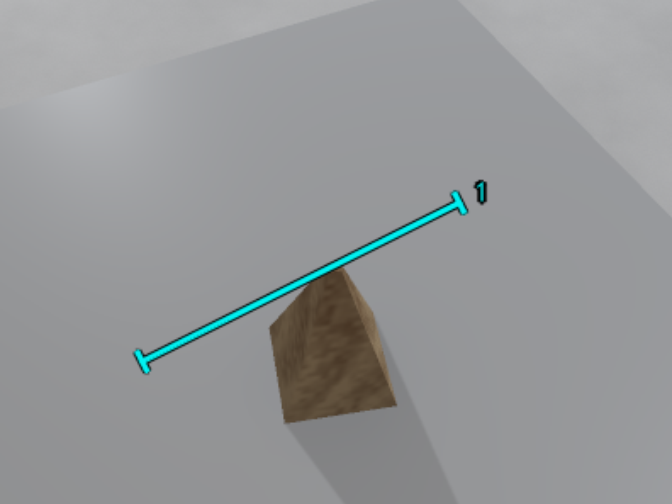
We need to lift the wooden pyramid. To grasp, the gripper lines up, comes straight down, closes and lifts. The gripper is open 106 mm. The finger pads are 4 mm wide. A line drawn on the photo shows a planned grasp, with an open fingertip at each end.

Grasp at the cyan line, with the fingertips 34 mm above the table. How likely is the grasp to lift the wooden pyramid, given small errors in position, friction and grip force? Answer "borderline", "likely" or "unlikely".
unlikely
